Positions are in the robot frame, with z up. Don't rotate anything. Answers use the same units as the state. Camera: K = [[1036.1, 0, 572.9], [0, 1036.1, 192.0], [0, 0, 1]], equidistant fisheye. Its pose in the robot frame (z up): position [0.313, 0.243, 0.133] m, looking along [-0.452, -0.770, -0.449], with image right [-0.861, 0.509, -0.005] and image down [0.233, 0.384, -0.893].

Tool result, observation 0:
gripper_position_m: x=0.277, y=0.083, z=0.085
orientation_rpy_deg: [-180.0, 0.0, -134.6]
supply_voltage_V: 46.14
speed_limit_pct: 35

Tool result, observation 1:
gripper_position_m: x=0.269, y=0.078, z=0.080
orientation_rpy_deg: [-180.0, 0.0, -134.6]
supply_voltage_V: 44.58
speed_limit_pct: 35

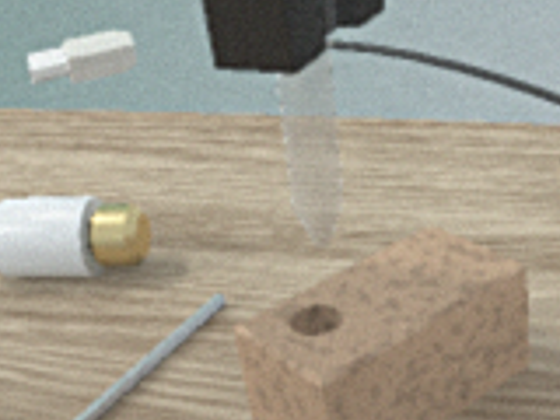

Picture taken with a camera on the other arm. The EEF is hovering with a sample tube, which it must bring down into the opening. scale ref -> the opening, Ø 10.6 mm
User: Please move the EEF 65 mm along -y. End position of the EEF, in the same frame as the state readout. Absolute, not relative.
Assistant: x=0.269, y=0.013, z=0.080

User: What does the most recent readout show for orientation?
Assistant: [-180.0, 0.0, -134.6]

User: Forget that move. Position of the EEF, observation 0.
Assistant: x=0.277, y=0.083, z=0.085
